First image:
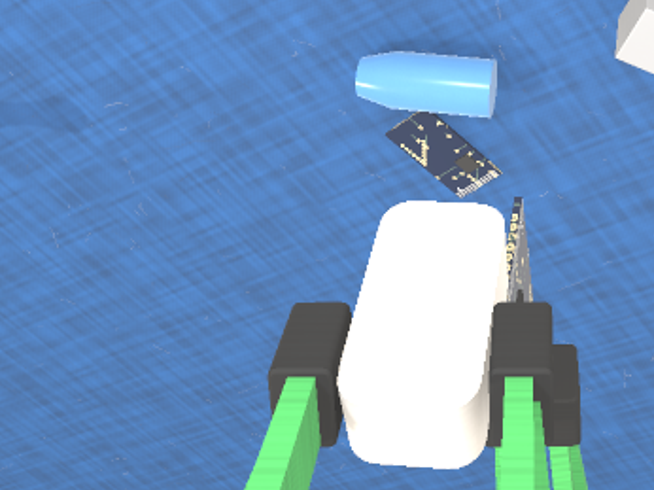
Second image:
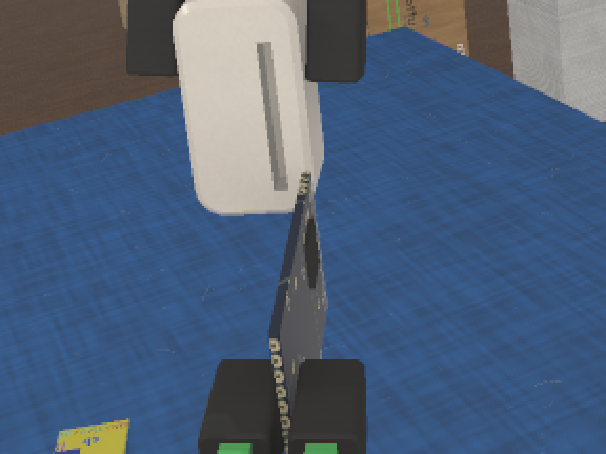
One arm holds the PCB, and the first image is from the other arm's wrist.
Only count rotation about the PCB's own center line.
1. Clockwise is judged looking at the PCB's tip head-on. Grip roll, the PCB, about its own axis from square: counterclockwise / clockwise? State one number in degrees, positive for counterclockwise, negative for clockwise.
-4

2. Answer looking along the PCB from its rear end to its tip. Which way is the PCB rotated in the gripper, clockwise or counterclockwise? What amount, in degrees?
counterclockwise, 4°

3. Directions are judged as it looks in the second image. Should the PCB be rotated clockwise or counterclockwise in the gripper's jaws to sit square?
clockwise
